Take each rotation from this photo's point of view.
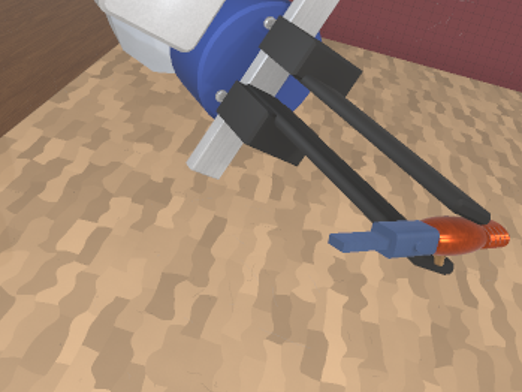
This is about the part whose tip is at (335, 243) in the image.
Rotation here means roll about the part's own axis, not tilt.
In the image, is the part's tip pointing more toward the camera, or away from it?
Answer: Toward

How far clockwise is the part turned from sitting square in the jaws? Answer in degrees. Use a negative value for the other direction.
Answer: -14

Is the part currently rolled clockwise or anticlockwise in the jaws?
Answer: Anticlockwise
